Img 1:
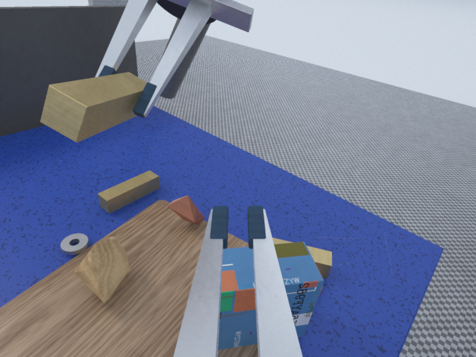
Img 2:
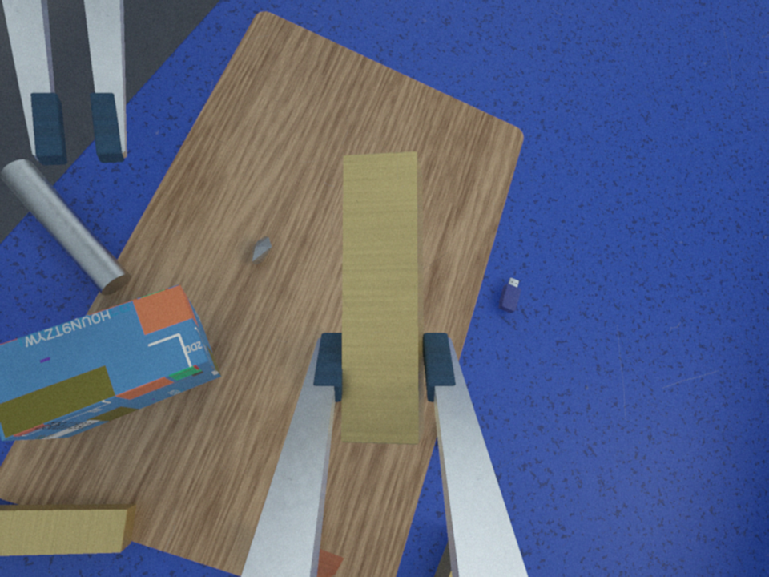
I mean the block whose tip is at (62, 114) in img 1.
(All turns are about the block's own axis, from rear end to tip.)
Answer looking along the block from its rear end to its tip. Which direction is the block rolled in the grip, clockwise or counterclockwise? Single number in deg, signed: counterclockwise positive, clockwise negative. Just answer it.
9
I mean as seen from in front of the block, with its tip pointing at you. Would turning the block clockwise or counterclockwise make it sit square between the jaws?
counterclockwise
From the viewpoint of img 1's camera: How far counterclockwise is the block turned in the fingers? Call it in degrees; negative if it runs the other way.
-9
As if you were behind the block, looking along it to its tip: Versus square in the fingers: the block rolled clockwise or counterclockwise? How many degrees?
9 degrees counterclockwise
